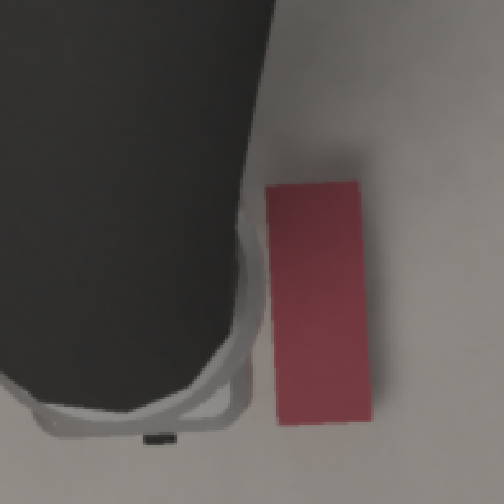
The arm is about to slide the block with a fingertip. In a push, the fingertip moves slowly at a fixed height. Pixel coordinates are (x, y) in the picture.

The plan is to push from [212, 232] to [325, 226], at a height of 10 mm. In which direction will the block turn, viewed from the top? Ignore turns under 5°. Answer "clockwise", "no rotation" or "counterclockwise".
clockwise
